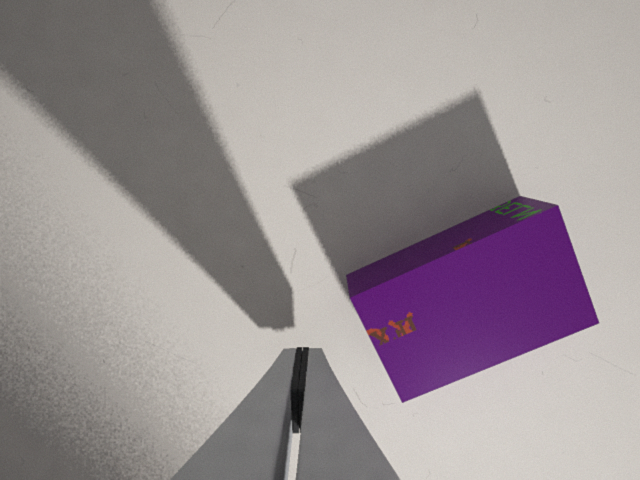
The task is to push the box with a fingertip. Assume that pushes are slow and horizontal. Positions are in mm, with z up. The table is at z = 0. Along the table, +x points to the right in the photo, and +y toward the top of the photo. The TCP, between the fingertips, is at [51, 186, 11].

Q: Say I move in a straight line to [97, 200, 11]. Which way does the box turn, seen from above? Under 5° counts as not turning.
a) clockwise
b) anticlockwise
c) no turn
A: b

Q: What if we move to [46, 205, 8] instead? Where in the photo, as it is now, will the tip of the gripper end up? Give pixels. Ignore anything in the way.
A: [288, 315]

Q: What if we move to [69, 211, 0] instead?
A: [351, 292]

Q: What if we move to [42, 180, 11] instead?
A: [278, 381]

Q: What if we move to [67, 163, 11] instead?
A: [346, 419]

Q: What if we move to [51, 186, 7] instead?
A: [304, 360]
